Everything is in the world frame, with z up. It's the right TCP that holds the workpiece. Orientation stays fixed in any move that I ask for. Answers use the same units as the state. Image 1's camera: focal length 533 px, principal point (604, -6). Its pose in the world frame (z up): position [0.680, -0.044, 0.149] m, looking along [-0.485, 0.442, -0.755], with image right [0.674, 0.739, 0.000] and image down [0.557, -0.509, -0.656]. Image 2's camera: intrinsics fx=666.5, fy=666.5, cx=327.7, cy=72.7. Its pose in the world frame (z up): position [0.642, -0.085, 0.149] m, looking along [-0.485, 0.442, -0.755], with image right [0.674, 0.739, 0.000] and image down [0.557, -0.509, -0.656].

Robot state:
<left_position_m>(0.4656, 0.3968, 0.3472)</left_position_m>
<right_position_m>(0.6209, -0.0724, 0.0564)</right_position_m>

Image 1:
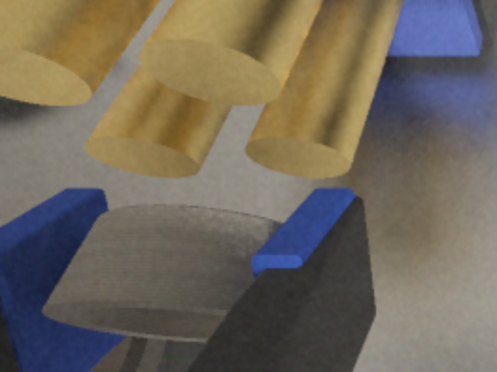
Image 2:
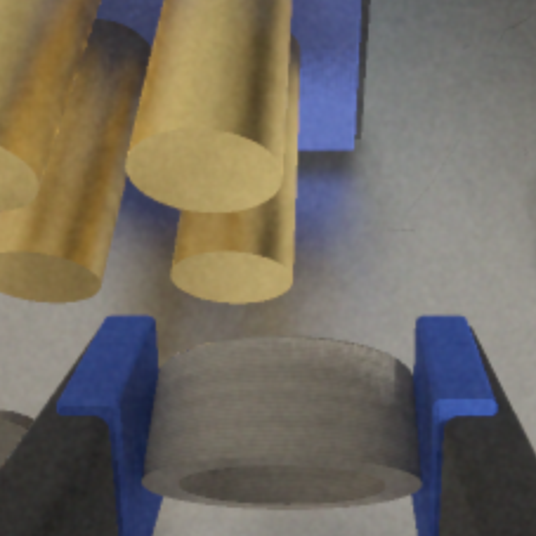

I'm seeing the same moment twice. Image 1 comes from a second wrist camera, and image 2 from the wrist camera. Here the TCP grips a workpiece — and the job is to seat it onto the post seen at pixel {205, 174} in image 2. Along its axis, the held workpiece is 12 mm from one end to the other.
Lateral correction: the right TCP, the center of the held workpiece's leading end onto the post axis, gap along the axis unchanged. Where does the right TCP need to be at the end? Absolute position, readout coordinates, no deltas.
(0.6118, -0.0824, 0.0595)
